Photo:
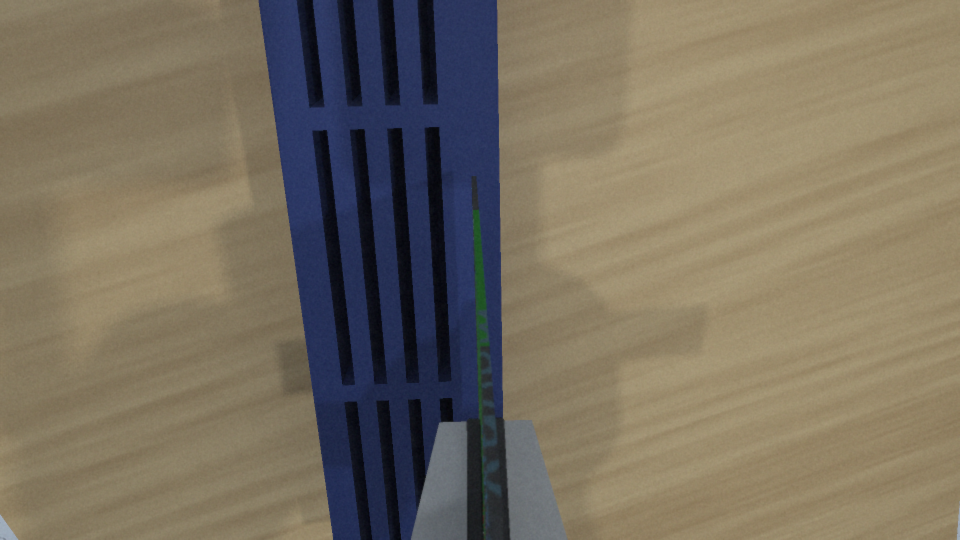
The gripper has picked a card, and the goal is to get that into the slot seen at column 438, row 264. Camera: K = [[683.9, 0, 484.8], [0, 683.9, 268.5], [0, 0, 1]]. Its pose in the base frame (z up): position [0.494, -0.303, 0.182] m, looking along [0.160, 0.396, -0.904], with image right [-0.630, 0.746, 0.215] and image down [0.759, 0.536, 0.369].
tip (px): (477, 310)
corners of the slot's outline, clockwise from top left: (424, 127), (439, 126), (451, 381), (438, 382)
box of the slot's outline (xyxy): [424, 126, 451, 382]
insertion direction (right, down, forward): [-0.03, -0.38, 0.92]
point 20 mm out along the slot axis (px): (435, 306)
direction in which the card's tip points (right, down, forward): [-0.03, -0.38, 0.92]
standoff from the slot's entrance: 10 mm
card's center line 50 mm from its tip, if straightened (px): (486, 481)
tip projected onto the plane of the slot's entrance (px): (476, 290)
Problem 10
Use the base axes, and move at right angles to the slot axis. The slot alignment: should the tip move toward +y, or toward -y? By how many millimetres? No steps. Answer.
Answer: -y, 10 mm
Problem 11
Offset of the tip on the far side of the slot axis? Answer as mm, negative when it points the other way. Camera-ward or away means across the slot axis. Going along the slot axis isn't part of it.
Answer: 6
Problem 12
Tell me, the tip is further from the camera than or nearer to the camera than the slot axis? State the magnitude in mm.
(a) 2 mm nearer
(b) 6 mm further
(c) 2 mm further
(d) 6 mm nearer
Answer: b
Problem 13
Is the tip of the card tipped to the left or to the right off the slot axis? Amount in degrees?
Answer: 0 degrees
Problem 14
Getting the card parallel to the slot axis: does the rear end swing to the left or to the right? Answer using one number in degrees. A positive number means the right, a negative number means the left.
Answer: 0
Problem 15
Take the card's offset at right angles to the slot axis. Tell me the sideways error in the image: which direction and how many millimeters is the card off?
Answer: Right, 8 mm
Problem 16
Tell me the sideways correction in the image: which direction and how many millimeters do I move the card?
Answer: Left, 8 mm
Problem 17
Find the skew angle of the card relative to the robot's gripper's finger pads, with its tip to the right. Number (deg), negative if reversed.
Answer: -1
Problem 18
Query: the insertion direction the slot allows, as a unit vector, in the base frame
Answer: [-0.12, 0.14, -0.98]
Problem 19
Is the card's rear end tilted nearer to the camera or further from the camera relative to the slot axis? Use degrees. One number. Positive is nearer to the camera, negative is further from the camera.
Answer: 0
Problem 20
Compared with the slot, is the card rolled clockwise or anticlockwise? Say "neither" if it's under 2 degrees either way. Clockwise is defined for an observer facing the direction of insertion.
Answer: neither
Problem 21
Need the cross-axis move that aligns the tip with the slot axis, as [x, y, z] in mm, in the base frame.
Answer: [0.3, -9.6, -1.4]
